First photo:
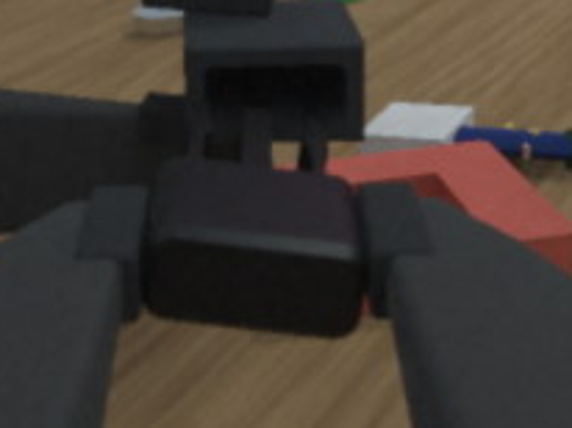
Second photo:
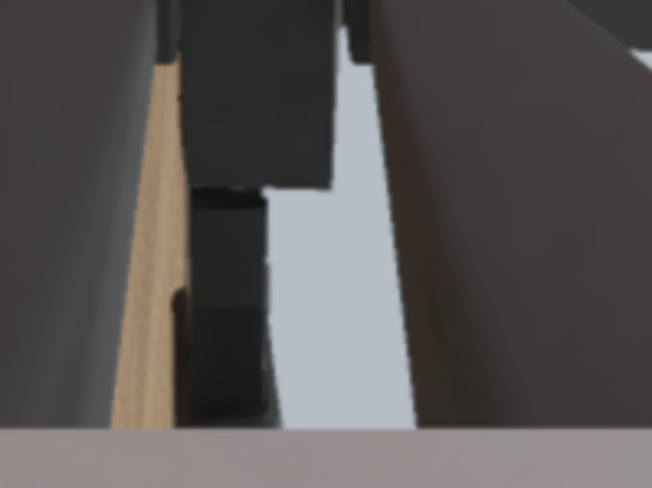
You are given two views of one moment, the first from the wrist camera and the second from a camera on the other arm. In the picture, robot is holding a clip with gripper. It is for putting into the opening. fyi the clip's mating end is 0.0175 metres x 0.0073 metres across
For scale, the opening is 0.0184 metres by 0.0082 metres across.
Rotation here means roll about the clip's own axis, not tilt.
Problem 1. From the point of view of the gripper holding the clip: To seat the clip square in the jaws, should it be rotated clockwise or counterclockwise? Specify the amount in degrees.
counterclockwise, 8.3°
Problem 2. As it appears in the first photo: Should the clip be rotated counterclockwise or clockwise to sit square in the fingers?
counterclockwise
